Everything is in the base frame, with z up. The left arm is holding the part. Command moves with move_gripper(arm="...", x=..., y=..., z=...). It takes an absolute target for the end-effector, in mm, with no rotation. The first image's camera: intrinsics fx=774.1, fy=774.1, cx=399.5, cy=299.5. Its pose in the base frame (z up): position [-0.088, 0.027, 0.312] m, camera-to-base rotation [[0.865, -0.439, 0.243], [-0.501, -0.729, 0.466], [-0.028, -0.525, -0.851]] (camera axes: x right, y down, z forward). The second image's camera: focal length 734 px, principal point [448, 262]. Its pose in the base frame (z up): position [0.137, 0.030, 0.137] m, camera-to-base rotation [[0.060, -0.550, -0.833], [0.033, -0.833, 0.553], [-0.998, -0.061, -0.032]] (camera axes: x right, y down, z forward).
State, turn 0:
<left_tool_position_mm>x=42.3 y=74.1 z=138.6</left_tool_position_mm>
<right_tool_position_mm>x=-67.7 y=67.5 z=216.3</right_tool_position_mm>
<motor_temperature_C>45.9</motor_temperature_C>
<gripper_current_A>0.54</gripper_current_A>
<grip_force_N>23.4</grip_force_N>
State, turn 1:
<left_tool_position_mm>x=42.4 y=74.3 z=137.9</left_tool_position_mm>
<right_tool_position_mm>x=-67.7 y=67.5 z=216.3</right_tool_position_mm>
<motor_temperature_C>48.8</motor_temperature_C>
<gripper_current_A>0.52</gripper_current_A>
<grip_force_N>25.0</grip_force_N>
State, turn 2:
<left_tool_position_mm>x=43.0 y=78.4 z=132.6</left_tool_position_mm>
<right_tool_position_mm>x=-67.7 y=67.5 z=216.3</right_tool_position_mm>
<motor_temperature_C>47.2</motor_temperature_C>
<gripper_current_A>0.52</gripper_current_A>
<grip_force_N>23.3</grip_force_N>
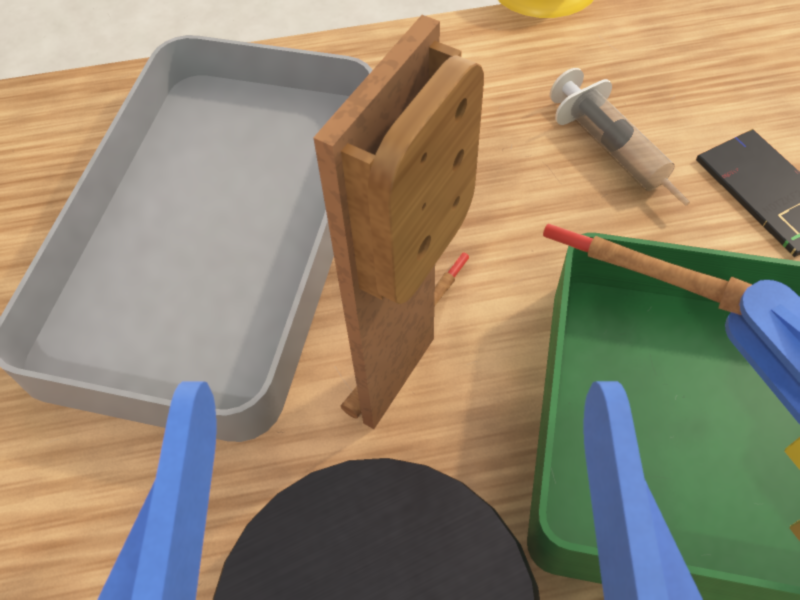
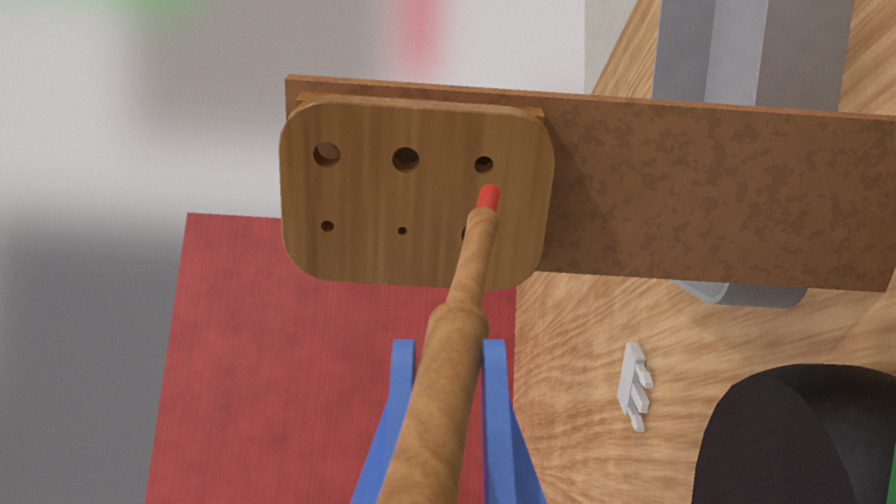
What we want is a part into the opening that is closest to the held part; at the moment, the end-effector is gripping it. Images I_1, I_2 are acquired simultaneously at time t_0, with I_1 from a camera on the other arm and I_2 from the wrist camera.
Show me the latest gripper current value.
0.52 A
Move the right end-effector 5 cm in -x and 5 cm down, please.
move_gripper(arm="right", x=-117.7, y=67.5, z=166.3)
